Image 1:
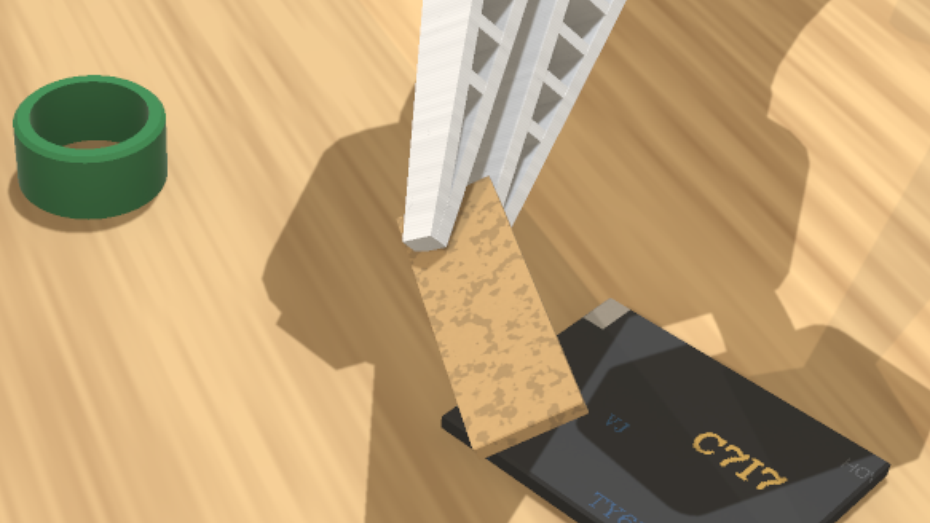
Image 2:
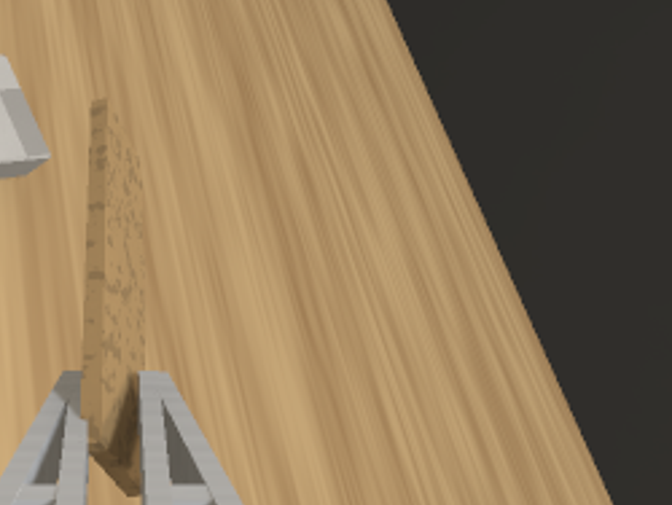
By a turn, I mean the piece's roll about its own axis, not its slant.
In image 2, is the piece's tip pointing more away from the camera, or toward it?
Away

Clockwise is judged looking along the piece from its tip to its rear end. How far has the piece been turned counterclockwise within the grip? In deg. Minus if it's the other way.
-20

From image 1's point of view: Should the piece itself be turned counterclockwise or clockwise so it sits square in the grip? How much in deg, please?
20° counterclockwise

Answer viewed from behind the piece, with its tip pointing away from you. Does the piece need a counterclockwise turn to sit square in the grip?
No

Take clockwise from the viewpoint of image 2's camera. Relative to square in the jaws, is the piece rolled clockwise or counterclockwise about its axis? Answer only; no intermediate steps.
Counterclockwise
